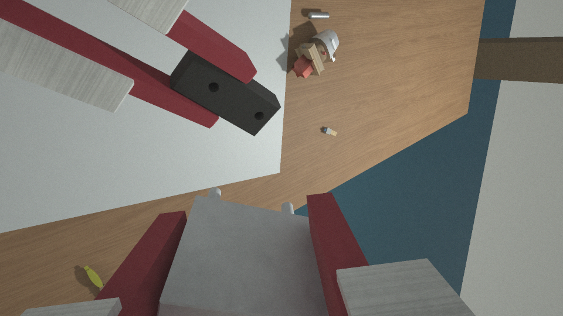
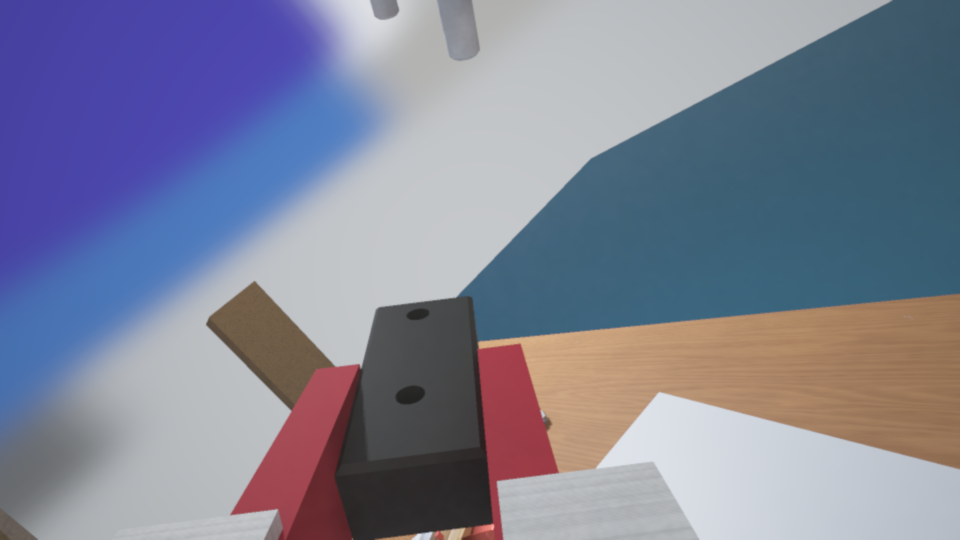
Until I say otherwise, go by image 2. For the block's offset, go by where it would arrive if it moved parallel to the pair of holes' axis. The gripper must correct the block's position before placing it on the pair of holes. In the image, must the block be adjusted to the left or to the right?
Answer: To the left
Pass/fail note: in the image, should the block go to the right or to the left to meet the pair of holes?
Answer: To the left
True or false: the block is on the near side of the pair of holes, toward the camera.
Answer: False
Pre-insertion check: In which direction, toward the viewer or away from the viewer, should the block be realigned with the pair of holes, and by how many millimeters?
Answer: Toward the viewer, 4.3 mm
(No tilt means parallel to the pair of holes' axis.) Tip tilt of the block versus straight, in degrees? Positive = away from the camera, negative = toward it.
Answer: +17.4°
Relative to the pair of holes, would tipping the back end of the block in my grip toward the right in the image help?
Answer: Yes
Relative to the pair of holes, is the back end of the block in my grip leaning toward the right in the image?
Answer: No
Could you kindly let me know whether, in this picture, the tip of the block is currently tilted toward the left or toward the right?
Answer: The tip is tilted toward the right.
